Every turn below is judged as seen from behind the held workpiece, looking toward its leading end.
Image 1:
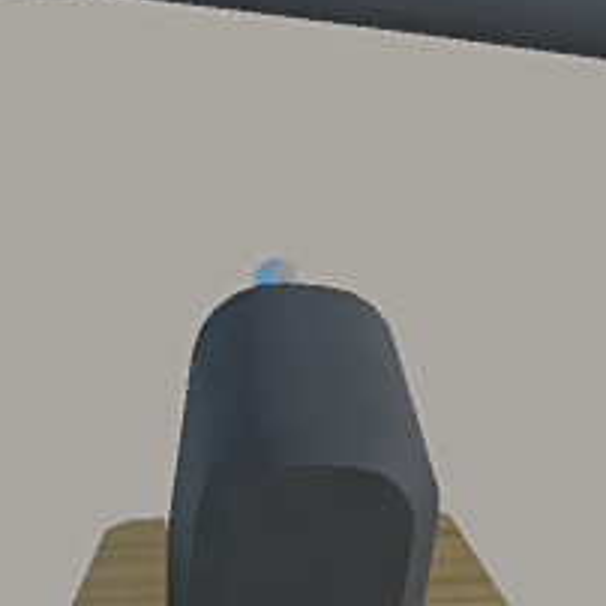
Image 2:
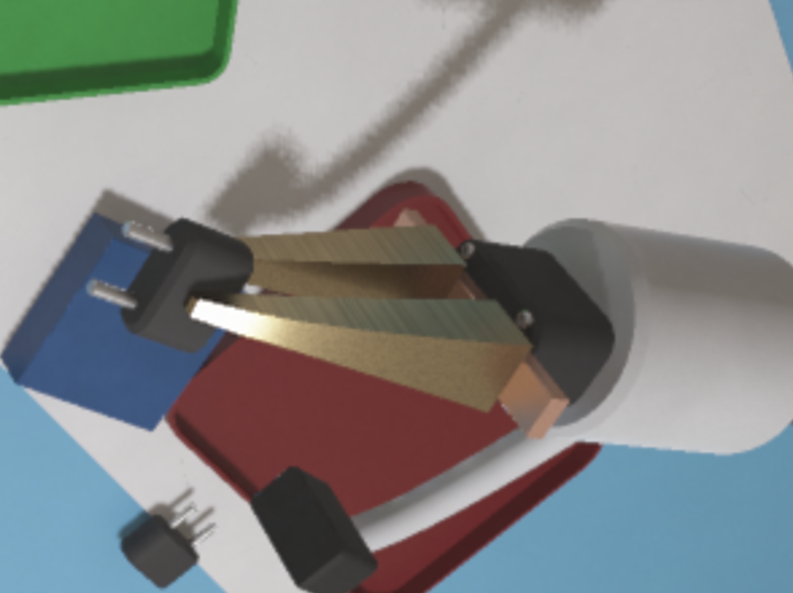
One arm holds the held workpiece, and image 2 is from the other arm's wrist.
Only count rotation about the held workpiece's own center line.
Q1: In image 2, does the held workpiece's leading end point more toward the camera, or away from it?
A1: Toward

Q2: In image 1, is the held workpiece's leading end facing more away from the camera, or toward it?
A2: Away

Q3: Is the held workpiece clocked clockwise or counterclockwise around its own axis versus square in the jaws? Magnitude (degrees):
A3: Clockwise, 7°
